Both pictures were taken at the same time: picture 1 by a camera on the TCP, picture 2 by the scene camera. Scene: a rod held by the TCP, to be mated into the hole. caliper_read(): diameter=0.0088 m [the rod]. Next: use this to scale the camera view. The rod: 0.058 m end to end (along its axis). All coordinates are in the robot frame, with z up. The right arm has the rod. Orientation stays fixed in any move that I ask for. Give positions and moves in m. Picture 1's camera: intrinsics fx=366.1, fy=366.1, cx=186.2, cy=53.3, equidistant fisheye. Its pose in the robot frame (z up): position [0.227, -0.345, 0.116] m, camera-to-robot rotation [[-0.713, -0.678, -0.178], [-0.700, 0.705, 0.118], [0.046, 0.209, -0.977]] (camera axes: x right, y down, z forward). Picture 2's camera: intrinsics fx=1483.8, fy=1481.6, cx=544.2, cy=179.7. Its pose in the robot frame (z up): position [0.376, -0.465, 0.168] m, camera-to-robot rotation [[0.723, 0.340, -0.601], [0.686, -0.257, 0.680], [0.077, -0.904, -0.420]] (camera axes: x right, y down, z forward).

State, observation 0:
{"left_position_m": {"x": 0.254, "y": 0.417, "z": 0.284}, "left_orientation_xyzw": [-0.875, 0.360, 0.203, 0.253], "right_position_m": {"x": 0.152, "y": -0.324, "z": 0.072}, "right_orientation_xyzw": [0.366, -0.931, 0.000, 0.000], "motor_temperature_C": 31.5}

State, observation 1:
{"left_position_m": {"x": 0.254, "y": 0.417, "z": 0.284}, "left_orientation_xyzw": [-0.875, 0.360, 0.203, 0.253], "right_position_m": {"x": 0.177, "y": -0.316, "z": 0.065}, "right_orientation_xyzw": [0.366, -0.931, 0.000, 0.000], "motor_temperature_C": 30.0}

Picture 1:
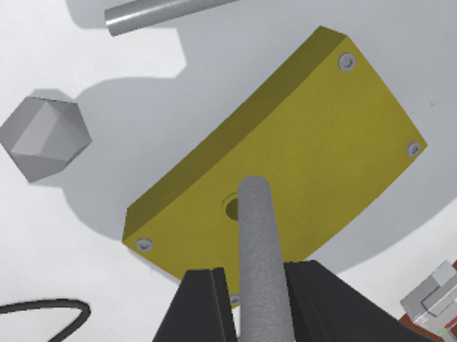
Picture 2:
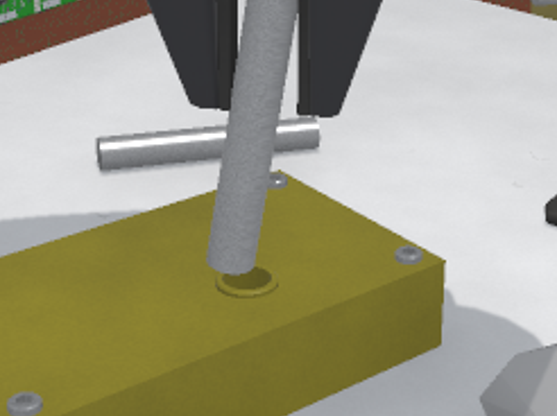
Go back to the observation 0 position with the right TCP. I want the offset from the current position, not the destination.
{"x": -0.025, "y": -0.008, "z": 0.007}
